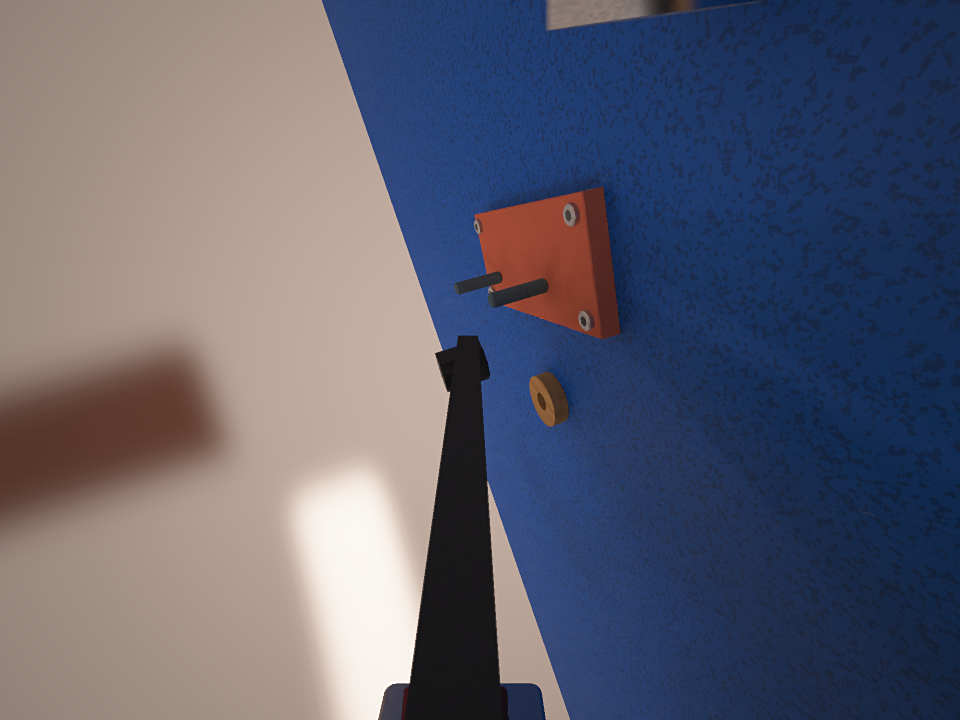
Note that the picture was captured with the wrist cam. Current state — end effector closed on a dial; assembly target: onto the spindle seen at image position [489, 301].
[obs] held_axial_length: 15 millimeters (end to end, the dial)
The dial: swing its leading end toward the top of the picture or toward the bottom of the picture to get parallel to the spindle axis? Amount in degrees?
Down, 0.1°
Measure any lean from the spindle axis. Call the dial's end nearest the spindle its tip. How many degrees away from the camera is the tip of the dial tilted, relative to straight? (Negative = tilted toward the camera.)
-6.3°
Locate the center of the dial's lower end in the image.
(483, 358)
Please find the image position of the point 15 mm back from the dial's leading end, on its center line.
(442, 372)
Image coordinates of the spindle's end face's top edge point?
(488, 295)
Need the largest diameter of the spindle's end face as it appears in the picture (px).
12 px
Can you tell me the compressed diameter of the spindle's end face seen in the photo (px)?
3 px
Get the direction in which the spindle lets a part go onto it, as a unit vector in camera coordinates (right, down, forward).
[0.92, -0.30, 0.24]
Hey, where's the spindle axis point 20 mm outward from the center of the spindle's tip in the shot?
(434, 317)
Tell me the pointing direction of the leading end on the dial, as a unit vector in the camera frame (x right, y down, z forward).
[0.94, -0.30, 0.14]
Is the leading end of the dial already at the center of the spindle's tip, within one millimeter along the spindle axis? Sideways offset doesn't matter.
No
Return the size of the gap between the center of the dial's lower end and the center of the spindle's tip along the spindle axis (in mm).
7.9 mm
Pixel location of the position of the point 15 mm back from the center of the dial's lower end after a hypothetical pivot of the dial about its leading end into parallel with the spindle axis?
(442, 372)
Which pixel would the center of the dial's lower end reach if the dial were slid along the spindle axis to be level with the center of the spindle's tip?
(504, 352)
